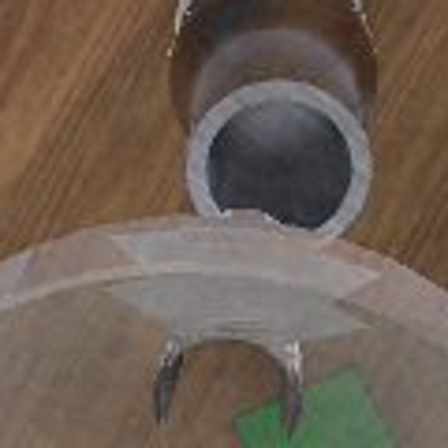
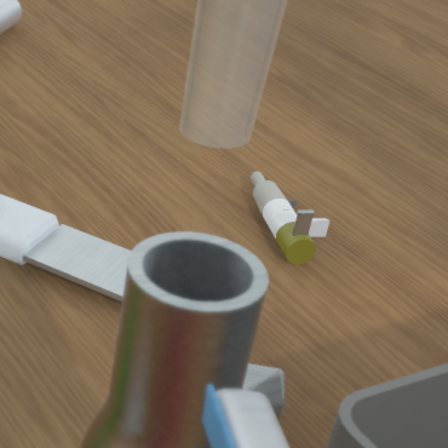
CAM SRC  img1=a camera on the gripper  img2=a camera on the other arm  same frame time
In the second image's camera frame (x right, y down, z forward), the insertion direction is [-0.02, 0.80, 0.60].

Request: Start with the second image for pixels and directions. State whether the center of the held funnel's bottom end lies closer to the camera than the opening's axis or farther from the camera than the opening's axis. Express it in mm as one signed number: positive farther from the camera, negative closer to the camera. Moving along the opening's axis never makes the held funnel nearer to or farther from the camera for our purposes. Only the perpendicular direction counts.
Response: 6

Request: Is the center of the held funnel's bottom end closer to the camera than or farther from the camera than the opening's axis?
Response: Farther
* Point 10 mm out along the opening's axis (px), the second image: (206,221)
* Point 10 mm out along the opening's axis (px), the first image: (280,192)
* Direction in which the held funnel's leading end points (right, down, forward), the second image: [-0.05, 0.82, 0.57]
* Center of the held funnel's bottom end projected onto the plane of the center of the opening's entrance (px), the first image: (243,194)
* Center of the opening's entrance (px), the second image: (197,269)
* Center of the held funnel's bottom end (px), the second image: (214,132)

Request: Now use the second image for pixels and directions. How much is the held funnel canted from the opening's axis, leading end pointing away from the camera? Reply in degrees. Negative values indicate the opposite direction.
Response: -2

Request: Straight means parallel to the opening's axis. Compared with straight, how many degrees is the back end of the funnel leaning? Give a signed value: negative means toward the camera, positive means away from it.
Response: +2°
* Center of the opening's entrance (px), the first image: (279,169)

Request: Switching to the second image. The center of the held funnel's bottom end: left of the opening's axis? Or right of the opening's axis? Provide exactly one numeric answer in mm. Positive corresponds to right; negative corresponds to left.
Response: -1
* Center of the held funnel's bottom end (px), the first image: (243,254)
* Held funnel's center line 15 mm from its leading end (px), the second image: (232,46)
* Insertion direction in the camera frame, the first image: [0.02, -0.28, 0.96]
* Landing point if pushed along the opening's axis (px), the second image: (192,251)
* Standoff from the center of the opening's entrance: 24 mm
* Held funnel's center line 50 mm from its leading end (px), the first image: (224,430)
